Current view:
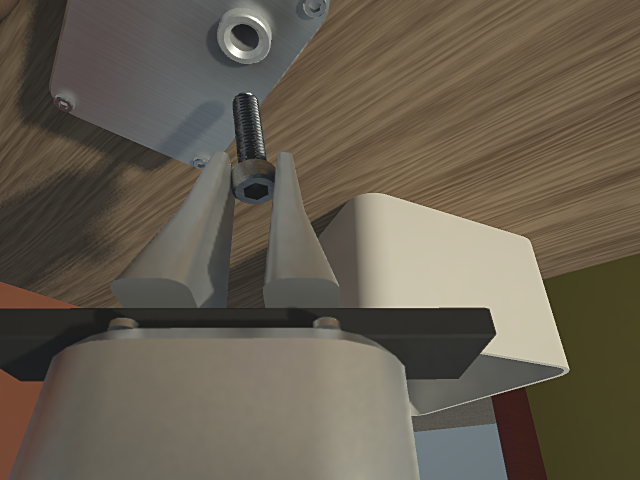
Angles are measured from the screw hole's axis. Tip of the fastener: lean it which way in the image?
Right

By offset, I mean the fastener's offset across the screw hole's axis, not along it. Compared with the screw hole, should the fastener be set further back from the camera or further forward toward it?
Further forward

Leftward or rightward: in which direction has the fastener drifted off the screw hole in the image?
Rightward

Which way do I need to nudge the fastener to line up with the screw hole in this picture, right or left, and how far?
Left, 3.1 mm

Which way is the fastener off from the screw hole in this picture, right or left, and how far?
Right, 3.1 mm
